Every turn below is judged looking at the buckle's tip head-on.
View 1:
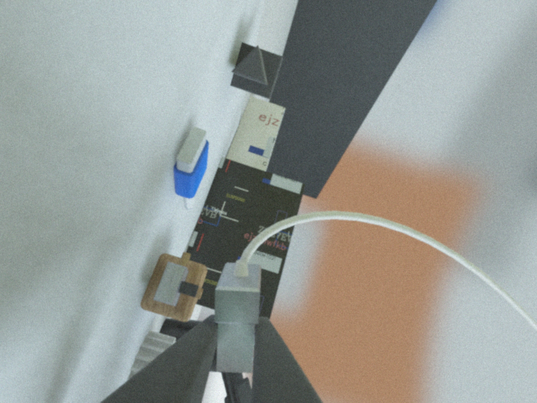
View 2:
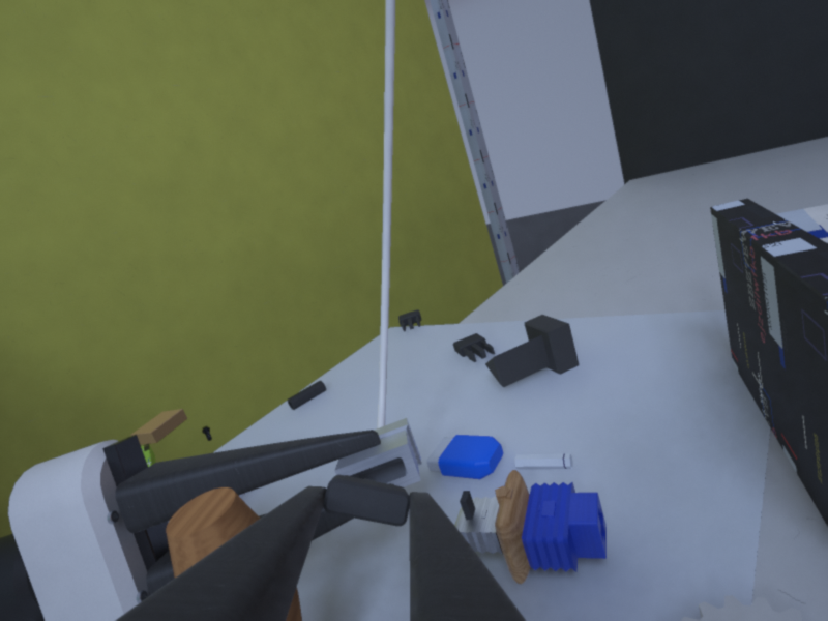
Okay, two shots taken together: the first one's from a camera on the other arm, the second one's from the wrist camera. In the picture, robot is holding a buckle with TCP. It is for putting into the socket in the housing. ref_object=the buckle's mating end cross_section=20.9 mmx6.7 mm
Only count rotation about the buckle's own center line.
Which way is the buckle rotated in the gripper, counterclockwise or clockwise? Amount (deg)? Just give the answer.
Counterclockwise, 8°
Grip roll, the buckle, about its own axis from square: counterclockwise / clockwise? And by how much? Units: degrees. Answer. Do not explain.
Counterclockwise, 8°
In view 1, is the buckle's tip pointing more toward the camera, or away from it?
Toward
